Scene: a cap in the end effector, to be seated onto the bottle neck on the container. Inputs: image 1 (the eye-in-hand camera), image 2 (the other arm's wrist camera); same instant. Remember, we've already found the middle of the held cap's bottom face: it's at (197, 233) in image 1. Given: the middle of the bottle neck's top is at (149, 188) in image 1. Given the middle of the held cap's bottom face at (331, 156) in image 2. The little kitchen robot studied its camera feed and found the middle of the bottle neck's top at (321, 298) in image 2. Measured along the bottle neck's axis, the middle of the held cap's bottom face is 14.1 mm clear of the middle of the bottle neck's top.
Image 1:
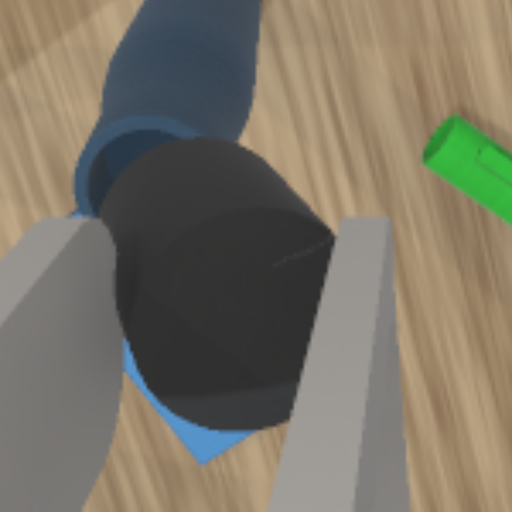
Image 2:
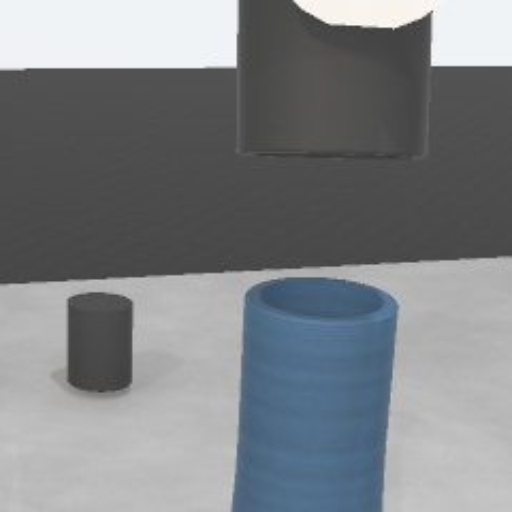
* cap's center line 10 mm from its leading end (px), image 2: (334, 59)
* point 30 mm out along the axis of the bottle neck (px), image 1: (119, 284)
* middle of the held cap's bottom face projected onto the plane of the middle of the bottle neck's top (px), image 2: (323, 282)
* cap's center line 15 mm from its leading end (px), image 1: (225, 279)
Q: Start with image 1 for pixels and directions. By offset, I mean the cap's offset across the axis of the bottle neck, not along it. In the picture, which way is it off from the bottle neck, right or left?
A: right
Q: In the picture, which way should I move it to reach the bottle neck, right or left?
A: left
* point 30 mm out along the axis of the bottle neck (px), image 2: (341, 10)
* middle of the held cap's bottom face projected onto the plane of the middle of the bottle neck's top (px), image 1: (204, 192)
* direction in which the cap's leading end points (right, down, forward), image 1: [-0.36, -0.25, 0.90]
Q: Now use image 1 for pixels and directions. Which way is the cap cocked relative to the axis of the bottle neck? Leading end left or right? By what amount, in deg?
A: 13° left
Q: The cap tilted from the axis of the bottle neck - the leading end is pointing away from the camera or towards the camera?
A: away
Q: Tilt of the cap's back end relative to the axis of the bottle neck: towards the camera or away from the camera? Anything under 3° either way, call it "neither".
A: towards
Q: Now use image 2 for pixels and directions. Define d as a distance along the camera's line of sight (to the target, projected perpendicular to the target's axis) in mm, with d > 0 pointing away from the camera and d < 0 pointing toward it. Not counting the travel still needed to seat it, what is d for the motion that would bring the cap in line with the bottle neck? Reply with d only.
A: -6.2
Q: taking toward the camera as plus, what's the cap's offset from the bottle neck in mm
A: -6.2 mm
